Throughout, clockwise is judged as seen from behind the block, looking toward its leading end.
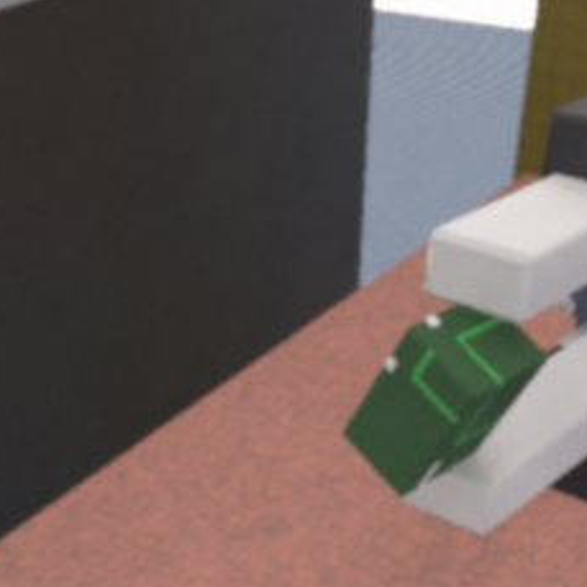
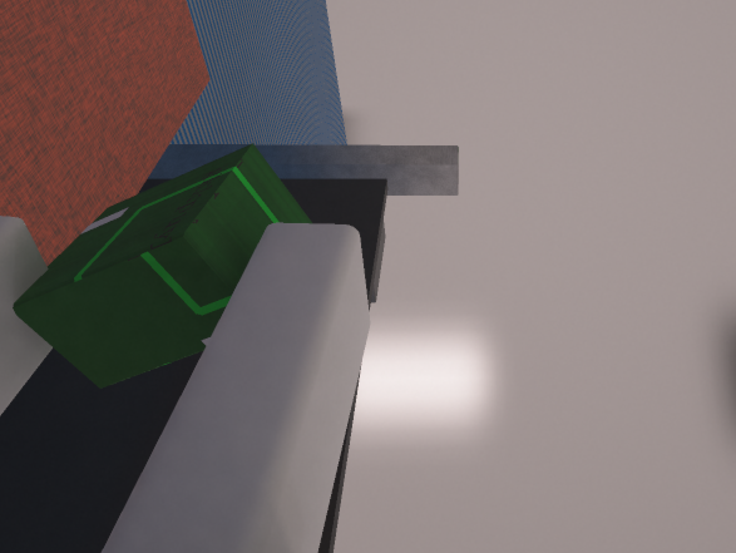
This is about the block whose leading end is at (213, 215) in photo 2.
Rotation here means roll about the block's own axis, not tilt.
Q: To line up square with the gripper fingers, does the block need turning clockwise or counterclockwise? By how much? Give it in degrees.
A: Clockwise, 26 degrees

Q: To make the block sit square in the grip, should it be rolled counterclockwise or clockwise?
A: Clockwise

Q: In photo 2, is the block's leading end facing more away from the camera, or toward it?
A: Away
